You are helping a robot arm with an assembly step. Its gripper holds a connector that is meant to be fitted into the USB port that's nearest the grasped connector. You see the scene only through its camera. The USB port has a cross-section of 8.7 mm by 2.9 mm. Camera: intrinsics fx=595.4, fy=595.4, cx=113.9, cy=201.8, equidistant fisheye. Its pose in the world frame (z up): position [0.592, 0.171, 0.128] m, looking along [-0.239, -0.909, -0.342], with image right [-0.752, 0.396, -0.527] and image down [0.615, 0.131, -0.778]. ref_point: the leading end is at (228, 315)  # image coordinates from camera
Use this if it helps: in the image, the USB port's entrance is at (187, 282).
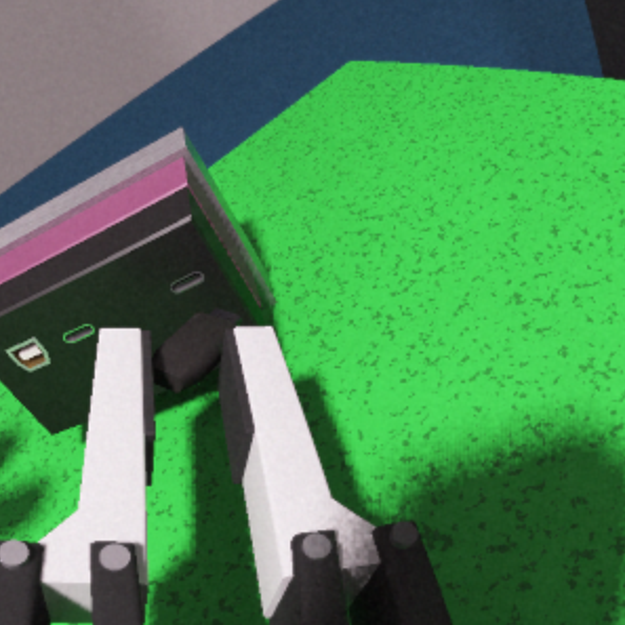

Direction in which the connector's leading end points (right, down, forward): [0.57, -0.29, 0.77]
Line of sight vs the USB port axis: 33.3°
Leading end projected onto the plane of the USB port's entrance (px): (224, 296)
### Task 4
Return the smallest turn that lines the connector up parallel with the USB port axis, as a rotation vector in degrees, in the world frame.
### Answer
[-17, 10, 25]
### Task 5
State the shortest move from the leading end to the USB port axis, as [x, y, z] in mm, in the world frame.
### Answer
[5.6, -3.3, 9.2]
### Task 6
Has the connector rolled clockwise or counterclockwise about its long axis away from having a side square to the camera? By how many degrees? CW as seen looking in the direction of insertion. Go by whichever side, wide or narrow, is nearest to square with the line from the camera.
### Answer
Counterclockwise, 30.7°
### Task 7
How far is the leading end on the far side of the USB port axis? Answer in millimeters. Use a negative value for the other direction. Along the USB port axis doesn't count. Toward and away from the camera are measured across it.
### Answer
6.3
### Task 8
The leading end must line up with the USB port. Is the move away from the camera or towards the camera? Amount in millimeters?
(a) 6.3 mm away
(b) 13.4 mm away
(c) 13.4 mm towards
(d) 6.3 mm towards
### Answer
d
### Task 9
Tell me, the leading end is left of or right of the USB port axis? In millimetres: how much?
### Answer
Right, 9.3 mm
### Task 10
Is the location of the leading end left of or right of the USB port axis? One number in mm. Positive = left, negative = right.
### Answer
-9.3
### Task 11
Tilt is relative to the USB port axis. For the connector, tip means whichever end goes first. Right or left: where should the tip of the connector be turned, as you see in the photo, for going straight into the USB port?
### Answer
left
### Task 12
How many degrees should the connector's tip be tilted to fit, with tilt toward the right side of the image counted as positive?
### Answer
-30.4°
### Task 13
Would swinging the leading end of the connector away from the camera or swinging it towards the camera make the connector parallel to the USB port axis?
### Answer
Towards
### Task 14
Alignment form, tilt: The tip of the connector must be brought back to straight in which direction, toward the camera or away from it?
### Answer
The tip must be brought back 11.5° toward the camera.
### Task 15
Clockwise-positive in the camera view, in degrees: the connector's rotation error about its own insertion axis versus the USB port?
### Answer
31.4°
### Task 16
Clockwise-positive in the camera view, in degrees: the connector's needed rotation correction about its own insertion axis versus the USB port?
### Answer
-31.4°
